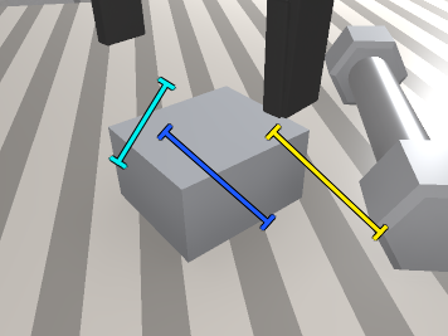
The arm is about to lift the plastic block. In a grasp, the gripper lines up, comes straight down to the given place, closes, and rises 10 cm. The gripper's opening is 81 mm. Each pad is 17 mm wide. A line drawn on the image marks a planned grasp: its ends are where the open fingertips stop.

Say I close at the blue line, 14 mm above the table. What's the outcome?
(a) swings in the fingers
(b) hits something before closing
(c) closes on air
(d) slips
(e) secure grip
e
